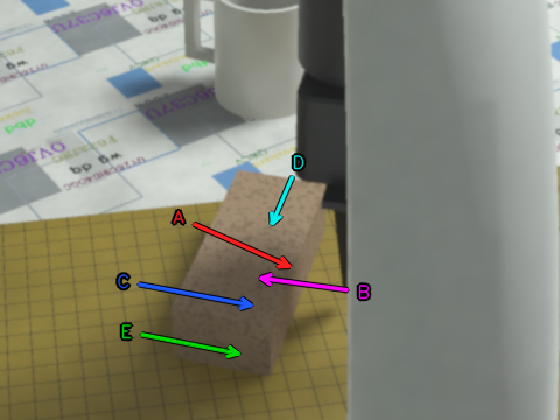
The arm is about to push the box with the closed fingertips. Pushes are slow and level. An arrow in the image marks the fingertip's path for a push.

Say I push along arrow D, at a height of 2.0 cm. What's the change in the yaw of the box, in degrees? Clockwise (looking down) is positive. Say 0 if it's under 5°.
0
